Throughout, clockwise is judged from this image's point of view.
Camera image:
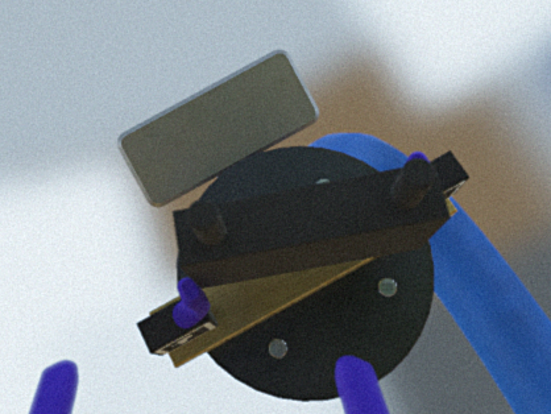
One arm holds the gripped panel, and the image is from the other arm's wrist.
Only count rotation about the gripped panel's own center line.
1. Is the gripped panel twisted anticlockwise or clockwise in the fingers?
Clockwise
